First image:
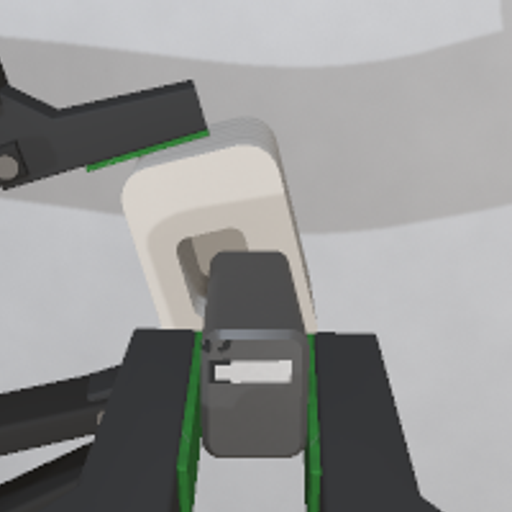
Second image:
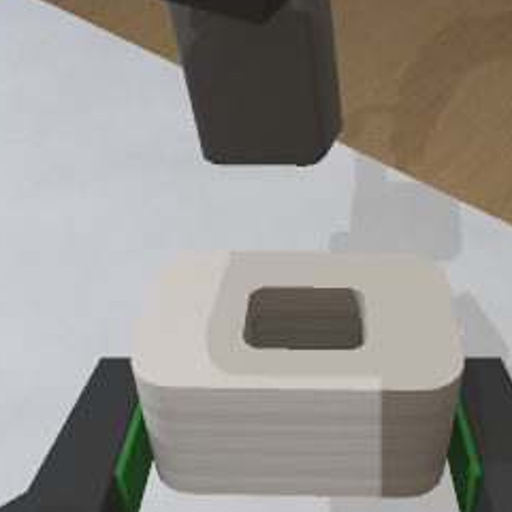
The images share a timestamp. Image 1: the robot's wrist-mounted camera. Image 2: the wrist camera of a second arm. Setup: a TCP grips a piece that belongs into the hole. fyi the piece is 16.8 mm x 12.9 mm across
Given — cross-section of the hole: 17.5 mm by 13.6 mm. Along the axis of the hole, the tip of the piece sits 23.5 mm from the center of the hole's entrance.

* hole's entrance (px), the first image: (218, 274)
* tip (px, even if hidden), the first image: (249, 298)
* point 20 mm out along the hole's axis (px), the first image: (213, 320)
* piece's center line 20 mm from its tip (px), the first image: (251, 342)
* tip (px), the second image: (275, 146)
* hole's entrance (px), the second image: (305, 316)
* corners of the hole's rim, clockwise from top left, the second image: (250, 286), (364, 288), (367, 350), (240, 348)
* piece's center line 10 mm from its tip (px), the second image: (262, 72)
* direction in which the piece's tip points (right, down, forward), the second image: [0.12, 0.81, 0.57]
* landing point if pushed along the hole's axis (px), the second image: (280, 284)
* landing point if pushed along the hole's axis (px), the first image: (250, 246)
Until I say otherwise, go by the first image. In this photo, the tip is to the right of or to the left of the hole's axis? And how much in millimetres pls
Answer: 5.7 mm right
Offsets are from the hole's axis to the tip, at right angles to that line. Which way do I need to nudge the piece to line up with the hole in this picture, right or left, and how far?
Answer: Left, 5.7 mm
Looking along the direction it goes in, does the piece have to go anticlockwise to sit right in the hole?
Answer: Yes
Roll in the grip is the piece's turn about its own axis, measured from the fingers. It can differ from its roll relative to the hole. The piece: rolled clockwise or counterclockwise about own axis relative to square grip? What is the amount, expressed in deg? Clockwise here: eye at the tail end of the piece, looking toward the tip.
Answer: 1° counterclockwise
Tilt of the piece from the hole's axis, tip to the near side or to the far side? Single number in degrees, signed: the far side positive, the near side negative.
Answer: 7
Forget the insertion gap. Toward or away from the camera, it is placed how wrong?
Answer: Too much toward the camera
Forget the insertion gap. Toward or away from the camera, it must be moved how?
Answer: Away from the camera
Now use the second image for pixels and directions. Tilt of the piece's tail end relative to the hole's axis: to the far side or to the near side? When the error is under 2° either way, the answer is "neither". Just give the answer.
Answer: far side
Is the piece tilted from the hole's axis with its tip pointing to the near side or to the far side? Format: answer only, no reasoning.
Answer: near side
